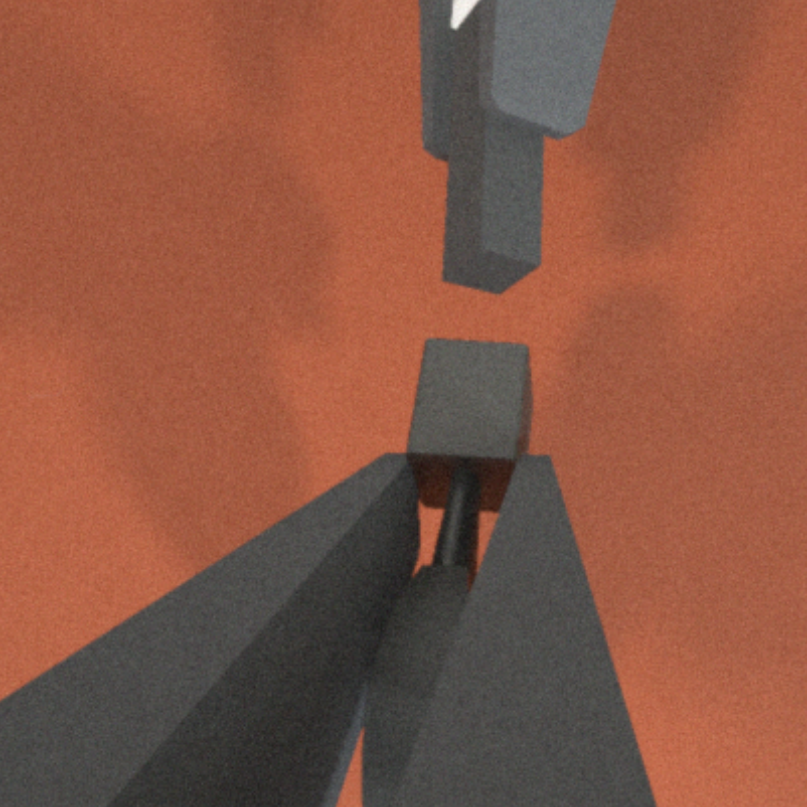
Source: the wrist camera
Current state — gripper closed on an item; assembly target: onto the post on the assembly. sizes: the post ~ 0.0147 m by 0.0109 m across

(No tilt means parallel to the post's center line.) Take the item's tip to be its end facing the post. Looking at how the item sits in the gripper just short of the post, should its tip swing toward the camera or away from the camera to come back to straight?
Its tip should swing 12° toward the camera.
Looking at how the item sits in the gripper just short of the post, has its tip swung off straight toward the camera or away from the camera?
Its tip has swung 12° away from the camera.
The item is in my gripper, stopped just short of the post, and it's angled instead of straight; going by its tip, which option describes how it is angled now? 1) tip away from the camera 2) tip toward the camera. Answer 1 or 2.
1
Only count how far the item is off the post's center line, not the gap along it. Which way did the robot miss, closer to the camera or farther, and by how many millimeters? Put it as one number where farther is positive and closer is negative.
+5.9 mm
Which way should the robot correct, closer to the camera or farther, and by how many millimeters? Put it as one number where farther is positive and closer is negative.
-5.9 mm
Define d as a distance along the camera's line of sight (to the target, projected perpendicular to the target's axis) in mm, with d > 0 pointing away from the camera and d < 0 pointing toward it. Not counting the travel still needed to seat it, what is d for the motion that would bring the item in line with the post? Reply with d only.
-5.9
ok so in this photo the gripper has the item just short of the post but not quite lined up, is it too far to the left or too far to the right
too far to the left
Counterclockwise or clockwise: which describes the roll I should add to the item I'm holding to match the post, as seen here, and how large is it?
Clockwise, 32°.
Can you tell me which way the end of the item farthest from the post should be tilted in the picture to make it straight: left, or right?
Right
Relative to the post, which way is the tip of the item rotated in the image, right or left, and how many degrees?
Right, 5 degrees
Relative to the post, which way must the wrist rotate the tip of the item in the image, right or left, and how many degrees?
Left, 5 degrees
